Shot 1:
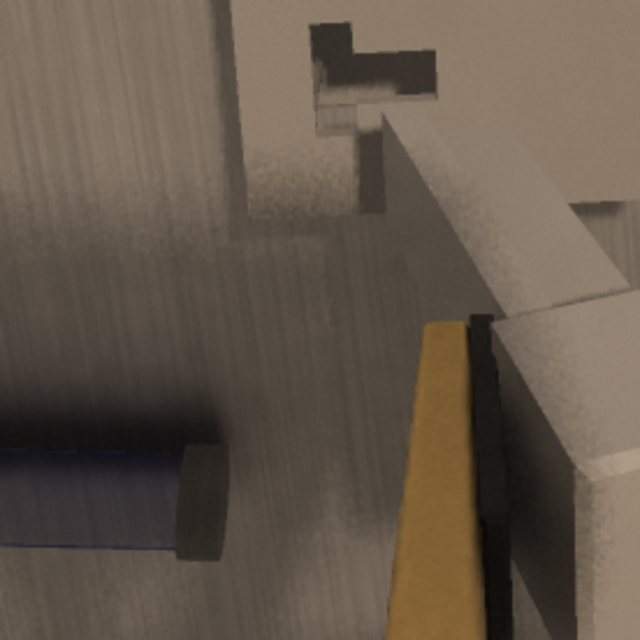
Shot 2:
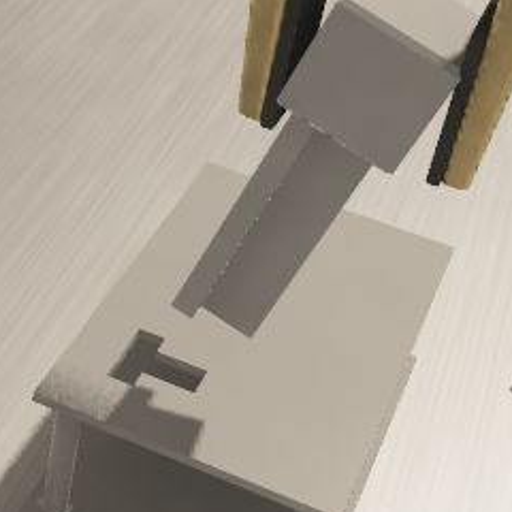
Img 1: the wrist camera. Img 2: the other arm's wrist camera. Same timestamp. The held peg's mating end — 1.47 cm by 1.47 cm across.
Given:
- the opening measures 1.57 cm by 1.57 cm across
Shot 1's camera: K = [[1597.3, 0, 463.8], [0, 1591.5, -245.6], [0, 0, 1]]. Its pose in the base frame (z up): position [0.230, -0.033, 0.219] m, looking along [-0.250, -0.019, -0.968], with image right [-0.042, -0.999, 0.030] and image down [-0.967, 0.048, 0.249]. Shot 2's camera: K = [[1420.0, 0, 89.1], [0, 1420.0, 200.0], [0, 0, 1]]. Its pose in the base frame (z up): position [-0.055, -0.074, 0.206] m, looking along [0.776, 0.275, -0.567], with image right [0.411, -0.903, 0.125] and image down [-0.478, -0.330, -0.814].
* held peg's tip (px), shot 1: (445, 156)
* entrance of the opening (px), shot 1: (374, 78)
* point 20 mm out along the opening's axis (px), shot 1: (370, 155)
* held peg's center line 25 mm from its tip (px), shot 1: (518, 268)
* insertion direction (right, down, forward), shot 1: [-0.03, -0.25, 0.97]
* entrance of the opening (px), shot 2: (162, 366)
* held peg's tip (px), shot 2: (221, 306)
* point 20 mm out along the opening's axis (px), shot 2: (179, 282)
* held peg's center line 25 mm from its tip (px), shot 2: (286, 208)
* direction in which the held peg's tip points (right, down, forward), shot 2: [-0.37, 0.69, 0.62]
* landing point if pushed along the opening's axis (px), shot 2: (202, 386)
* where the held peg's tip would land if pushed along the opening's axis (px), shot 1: (442, 82)
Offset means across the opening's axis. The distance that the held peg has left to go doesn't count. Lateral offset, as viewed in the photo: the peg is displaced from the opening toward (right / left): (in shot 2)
Right
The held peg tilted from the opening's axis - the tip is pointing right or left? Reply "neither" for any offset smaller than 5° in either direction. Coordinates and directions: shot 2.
left
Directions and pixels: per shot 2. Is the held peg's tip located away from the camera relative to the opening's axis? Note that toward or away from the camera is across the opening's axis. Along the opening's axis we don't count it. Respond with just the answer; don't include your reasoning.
no
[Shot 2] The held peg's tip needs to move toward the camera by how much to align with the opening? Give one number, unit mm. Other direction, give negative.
-3
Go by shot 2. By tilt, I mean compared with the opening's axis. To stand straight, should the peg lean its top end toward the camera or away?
away
